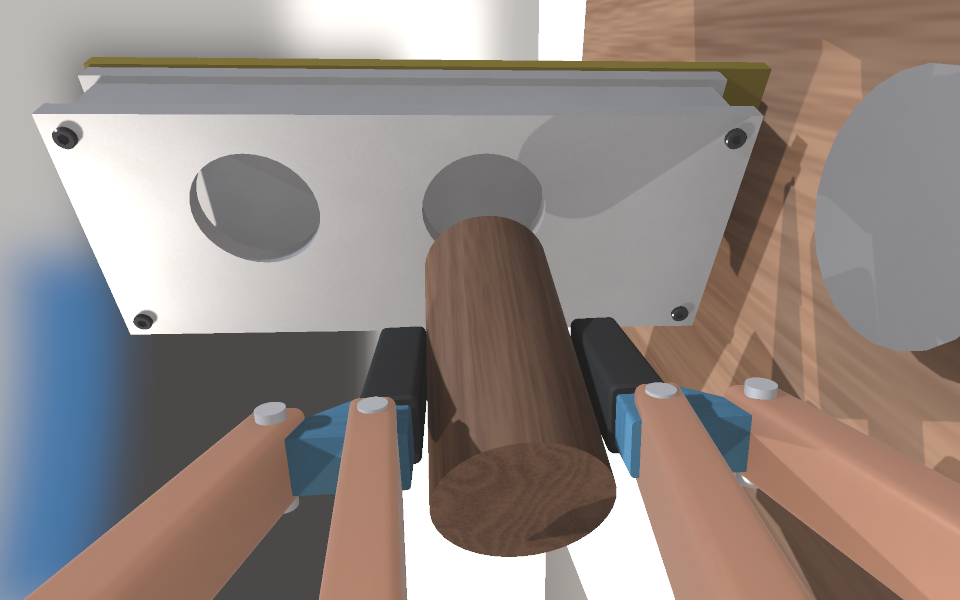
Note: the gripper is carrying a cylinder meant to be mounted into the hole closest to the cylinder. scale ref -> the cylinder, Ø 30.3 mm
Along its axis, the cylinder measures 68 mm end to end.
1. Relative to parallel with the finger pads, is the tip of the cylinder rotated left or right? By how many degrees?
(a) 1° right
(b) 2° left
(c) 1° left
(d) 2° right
b
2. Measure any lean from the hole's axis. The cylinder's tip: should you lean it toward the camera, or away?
toward
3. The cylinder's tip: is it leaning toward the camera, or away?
away
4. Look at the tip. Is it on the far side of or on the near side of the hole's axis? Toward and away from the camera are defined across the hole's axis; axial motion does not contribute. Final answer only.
Far side
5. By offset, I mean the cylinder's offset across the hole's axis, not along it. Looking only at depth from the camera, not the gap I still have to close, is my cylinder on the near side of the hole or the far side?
It's on the far side.
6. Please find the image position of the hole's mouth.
[483, 210]
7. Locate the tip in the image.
[485, 269]
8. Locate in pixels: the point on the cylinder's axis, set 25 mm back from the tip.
[495, 333]
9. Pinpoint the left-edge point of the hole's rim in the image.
[422, 217]
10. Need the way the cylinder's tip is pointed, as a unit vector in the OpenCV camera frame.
[-0.07, -0.60, 0.80]
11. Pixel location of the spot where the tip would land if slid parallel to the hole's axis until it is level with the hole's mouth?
[481, 234]
